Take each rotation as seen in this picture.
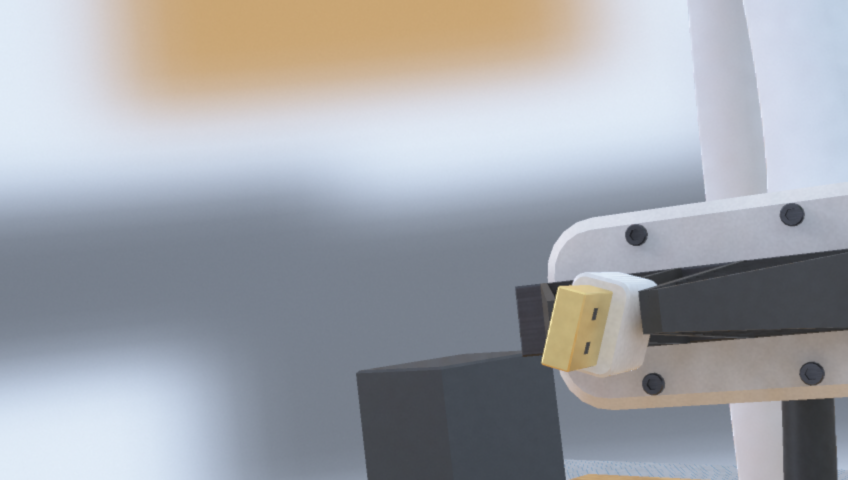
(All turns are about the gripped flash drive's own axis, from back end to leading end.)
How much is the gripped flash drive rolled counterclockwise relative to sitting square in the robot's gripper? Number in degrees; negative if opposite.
-20.2
